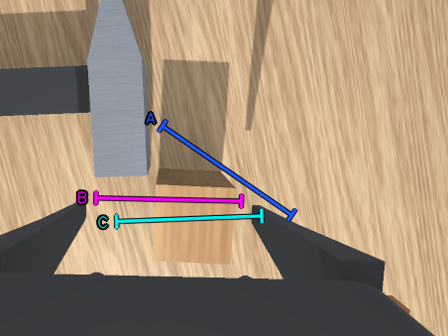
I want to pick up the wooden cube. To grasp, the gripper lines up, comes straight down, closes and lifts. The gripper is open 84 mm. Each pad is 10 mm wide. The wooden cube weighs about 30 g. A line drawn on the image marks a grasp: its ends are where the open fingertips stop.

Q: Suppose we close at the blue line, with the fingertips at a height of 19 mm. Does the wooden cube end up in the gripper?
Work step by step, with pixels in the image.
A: Open fingertips: [162, 126] and [291, 215]
Way in: clear.
The fingers overlap it by 18 mm from their tips.
They meet a corner or a slope.
That's too steep for friction to hold.
Answer: No.
